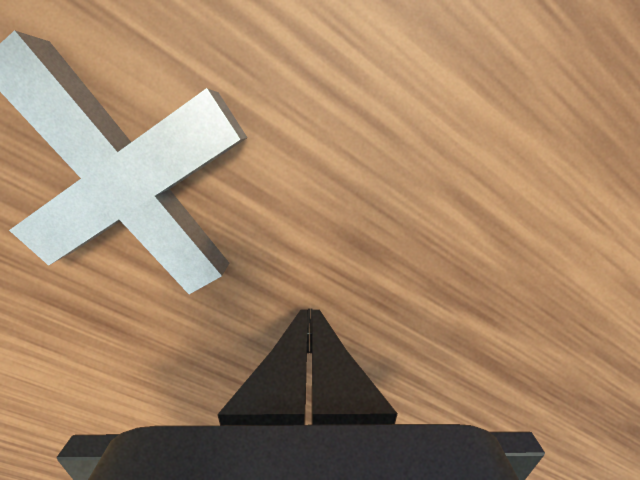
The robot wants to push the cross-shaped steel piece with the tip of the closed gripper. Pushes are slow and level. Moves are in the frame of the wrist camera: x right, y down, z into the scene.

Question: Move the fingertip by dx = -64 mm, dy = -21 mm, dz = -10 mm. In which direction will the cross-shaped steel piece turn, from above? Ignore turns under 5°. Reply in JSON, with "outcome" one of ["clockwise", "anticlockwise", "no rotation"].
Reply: {"outcome": "clockwise"}

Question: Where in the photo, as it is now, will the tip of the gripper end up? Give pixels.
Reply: (159, 276)

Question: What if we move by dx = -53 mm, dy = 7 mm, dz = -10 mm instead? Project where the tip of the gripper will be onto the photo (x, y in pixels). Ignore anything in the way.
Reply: (183, 342)
